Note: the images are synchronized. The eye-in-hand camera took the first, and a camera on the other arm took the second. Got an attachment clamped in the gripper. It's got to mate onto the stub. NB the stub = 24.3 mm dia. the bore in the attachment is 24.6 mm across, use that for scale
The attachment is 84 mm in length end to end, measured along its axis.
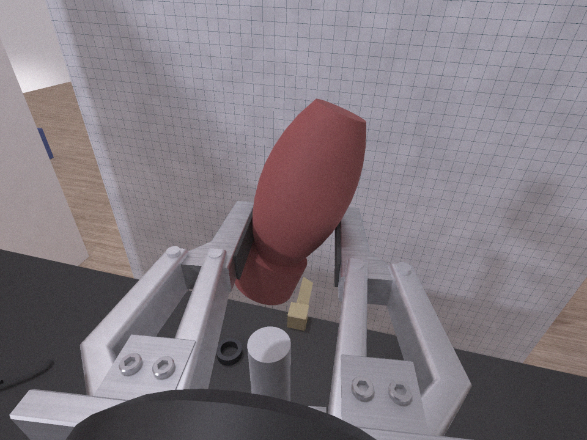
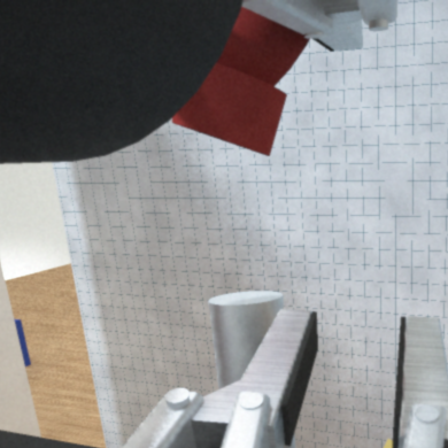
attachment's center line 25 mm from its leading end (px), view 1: (281,240)
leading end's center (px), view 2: (221,140)
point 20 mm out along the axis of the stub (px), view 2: (239,236)

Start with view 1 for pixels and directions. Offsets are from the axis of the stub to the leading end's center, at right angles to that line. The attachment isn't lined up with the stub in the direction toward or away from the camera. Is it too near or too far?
Too near

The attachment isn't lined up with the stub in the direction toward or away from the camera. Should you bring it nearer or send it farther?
Farther

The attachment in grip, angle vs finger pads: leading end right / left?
left
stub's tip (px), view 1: (269,343)
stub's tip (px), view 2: (245,297)
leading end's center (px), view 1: (263,281)

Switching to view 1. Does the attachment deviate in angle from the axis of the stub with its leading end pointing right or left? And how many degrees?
22° left
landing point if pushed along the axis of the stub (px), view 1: (266,350)
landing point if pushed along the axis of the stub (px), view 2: (238,300)
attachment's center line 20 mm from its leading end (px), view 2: (239,71)

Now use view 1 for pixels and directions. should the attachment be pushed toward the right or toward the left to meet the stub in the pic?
toward the right

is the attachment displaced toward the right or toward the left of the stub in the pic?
toward the left
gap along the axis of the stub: 49.1 mm
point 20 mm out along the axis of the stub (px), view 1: (267,318)

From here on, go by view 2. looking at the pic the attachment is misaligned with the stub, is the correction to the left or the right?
to the right

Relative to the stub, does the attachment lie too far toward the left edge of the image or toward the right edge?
It lies too far toward the left edge.

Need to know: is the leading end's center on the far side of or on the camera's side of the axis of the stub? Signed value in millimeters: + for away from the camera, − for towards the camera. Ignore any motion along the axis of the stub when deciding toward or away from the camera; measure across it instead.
-4.1

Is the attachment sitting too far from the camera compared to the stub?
No
